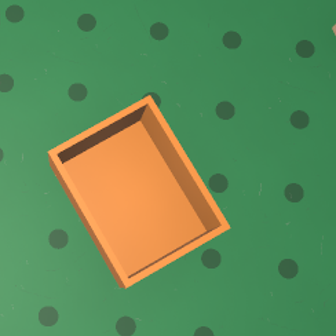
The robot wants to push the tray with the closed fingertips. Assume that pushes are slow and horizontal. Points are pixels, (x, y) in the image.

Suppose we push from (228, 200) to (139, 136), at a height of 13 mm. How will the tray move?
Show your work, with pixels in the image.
In the image, it goes mostly left.
The center of mass is at (133, 195).
The push's line passes above the center of mass.
Pushing left, above the center of mass, turns it counterclockwise.
Answer: It slides, and turns counterclockwise by about 15° (seen from above).
